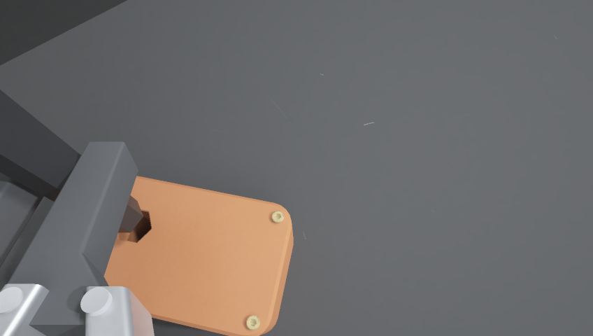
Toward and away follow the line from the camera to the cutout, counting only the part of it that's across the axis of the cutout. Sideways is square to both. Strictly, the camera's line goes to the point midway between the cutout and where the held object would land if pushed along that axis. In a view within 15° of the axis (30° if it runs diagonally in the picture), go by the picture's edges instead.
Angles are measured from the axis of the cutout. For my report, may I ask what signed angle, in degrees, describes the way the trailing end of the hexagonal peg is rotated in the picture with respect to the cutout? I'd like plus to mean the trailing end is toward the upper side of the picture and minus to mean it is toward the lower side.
+2°
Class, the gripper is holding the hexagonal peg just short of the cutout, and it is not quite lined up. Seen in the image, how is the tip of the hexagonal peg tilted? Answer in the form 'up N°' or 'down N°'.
down 2°
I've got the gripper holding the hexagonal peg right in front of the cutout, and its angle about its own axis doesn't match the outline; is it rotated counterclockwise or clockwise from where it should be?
It's rotated 12° counterclockwise from where it should be.
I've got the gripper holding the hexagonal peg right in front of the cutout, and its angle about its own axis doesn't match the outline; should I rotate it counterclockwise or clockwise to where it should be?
Rotate it 12° clockwise.
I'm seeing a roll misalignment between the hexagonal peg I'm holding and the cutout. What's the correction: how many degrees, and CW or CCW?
12° CW
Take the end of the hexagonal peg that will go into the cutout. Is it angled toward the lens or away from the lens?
Toward the lens
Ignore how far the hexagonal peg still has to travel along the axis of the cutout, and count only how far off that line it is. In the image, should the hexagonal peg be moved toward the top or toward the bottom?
Bottom
